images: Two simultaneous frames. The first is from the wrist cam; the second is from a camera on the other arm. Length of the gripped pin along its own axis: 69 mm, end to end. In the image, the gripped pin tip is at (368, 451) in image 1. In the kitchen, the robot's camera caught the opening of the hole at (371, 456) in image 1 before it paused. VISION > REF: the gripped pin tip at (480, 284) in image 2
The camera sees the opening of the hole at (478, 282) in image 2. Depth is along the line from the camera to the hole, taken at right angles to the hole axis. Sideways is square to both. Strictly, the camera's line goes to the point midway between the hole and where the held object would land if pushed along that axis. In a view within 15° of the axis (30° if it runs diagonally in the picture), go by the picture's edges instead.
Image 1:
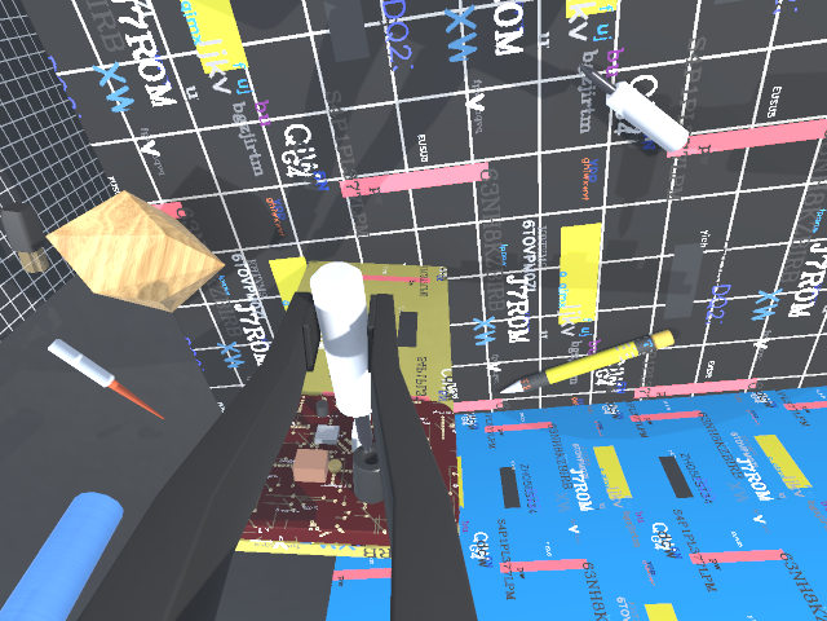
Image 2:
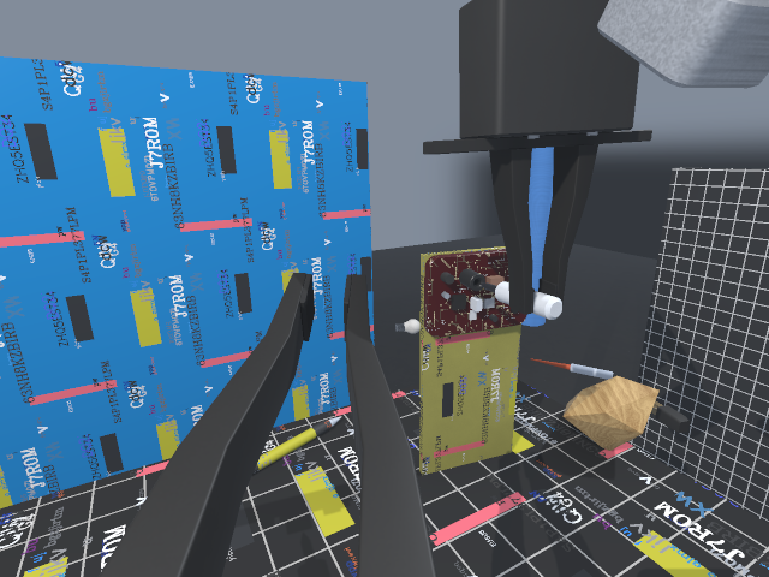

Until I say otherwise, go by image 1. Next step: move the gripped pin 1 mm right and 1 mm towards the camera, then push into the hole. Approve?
Not yet. Swing the gripped pin's back end 6° right and 2° away from the camera, pivoting on its tip. Then make that move, and slide it straight in.
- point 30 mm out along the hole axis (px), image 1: (370, 387)
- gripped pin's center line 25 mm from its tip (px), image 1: (358, 398)
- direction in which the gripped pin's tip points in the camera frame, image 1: [0.06, 0.79, 0.60]
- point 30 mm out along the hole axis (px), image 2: (502, 295)
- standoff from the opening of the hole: 1 mm
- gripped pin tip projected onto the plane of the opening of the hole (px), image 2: (479, 283)
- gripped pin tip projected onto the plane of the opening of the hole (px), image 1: (368, 454)
